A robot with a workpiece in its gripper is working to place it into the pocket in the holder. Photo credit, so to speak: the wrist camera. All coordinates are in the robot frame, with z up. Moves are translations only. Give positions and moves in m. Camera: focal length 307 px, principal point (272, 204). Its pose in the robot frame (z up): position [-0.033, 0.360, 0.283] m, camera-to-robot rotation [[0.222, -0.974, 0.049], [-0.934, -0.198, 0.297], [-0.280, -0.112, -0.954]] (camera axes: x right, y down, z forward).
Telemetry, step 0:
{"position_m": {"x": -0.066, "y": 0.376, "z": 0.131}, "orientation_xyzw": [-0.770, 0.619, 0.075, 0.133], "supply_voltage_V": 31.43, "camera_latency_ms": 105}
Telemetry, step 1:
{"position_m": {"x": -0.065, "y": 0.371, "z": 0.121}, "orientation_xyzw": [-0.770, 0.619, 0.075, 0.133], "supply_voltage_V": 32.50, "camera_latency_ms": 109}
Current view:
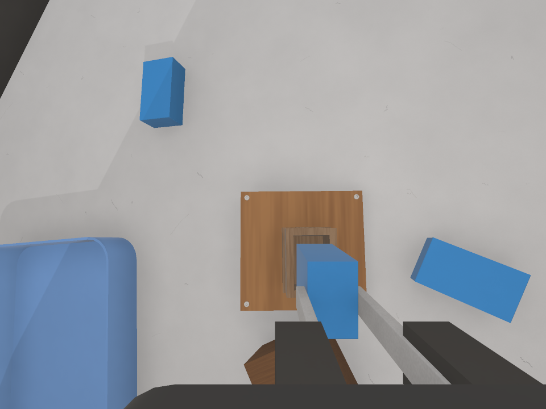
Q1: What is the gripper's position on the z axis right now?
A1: 0.121

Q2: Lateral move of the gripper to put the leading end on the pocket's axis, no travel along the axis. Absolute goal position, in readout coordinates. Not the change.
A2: {"x": -0.061, "y": 0.372, "z": 0.121}

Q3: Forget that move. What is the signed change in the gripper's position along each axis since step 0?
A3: {"x": 0.001, "y": -0.005, "z": -0.010}

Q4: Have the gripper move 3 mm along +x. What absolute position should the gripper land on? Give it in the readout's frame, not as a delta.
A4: {"x": -0.062, "y": 0.371, "z": 0.121}
